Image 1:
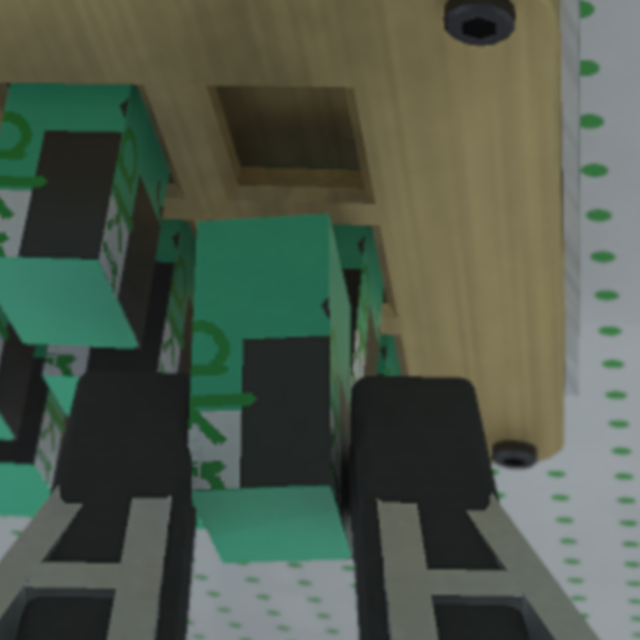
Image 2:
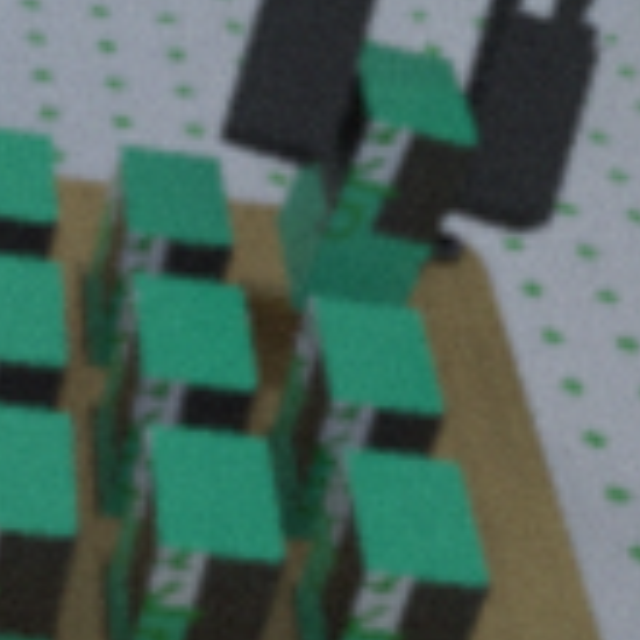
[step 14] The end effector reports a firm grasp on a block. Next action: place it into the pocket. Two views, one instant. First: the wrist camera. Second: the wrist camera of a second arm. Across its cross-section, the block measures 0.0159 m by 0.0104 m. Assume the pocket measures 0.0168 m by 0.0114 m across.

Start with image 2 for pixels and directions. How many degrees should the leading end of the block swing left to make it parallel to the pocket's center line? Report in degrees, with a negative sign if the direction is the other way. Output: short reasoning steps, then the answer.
Leading end at [333, 275]
20 mm back along its center line: [405, 108]
If it were straight, that would be at [385, 104]
The difference has a component of 20.4 px right
At about 10.65 px/mm, that's 20.4 / 10.65 = 1.9 mm
Its back end leans asin(1.9 / 20) = 5° that way, so its leading end points left
Final answer: -5
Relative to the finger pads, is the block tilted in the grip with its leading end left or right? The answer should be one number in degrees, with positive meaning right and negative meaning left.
0
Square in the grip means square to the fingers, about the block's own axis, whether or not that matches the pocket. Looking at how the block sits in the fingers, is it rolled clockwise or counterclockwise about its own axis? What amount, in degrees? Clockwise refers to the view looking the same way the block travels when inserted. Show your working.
Across its leading end, its midline runs from [283, 264] to [382, 286]
Square in the fingers, that would run from [283, 260] to [383, 290]
So it's rolled about 8° counterclockwise
Final answer: 8° counterclockwise
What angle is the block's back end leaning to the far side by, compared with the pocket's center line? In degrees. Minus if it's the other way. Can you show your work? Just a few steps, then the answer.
Leading end at [333, 275]
20 mm back along its center line: [405, 108]
If it were straight, that would be at [385, 104]
The difference has a component of 3.0 px to the far side
At about 5.06 px/mm, that's 3.0 / 5.06 = 0.6 mm
Its back end leans asin(0.6 / 20) = 2° that way, so its leading end points to the near side
Final answer: +2
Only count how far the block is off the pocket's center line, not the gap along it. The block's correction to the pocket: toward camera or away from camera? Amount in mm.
Away from camera, 2.3 mm.
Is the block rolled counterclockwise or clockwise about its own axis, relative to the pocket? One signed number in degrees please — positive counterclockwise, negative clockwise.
0
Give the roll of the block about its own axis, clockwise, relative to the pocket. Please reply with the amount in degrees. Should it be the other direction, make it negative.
0
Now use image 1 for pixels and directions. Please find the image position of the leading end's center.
[276, 263]
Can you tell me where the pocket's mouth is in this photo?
[286, 147]
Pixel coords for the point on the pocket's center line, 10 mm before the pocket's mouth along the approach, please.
[273, 252]
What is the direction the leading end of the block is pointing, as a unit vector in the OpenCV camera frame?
[0.02, -0.82, 0.57]
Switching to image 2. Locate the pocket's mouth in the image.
[308, 339]
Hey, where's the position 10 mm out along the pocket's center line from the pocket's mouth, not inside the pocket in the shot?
[332, 260]
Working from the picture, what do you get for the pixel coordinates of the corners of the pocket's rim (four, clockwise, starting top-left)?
[246, 285], [351, 299], [373, 397], [262, 383]
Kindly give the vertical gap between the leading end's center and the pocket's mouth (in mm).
9.8
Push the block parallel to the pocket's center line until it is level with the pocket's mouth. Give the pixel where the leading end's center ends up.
[309, 353]
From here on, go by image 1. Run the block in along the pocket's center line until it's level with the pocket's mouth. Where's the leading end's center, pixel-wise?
[288, 161]
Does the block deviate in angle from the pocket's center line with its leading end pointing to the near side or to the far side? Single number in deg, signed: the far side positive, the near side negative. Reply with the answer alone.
+1
